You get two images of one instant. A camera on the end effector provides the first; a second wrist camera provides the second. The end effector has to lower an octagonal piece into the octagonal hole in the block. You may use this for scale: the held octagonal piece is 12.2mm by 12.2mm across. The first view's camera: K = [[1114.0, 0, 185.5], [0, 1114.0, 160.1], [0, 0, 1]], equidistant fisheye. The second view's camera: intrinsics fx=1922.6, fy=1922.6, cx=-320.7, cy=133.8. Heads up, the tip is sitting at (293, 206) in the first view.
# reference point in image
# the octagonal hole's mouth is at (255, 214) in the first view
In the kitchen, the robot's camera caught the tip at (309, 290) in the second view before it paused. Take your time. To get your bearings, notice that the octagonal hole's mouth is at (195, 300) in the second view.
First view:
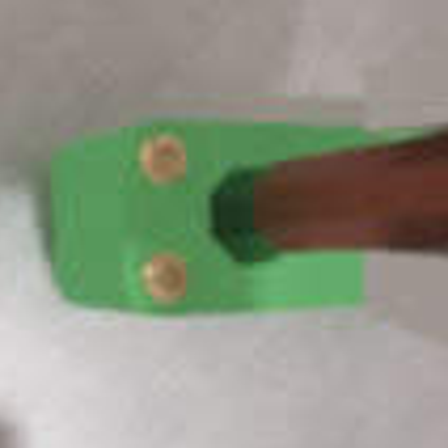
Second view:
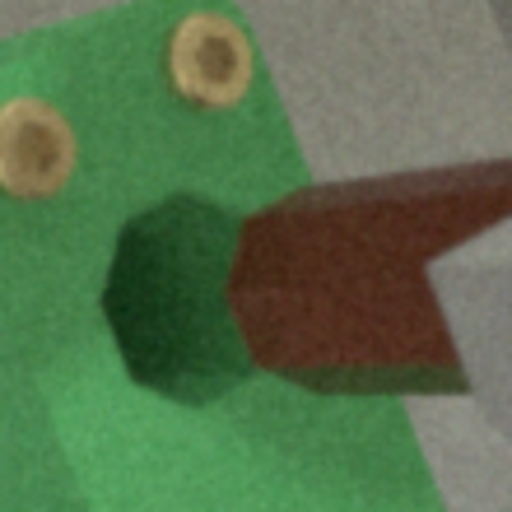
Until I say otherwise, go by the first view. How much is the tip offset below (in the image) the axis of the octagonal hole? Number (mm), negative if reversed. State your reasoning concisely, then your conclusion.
Tip at (293, 206), octagonal hole at (255, 214)
Gap along the axis ≈ 10.9 mm
Pushed straight in, it lands at (254, 210)
Its miss has a component of 4.2 px up in the image
Scale that way ≈ 7.06 px/mm
Offset = 4.2 / 7.06 = 0.6 mm
Answer: -0.6
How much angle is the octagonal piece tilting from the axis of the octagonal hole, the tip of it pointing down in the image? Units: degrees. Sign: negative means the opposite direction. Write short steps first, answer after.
Tip at (293, 206)
30 mm back along its center line: (428, 193)
If it were straight, that would be at (431, 195)
The difference has a component of 2.2 px up in the image
At about 9.1 px/mm, that's 2.2 / 9.1 = 0.2 mm
Its back end leans asin(0.2 / 30) = 0° that way
Answer: 0
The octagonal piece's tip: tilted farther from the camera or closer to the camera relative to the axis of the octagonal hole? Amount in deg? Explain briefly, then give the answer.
If it were straight, the octagonal piece would be seen about 31° from end-on
It's seen about 30° from end-on
Its back end leans 31 - 30 = 1° closer to the camera, so its tip points farther from the camera
Answer: Farther, 1 deg
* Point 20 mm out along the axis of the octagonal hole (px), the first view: (330, 208)
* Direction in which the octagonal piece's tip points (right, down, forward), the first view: [-0.41, 0.09, 0.91]
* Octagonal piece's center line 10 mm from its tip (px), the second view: (425, 282)
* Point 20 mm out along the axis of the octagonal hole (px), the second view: (407, 290)
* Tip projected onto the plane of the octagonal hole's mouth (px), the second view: (201, 295)
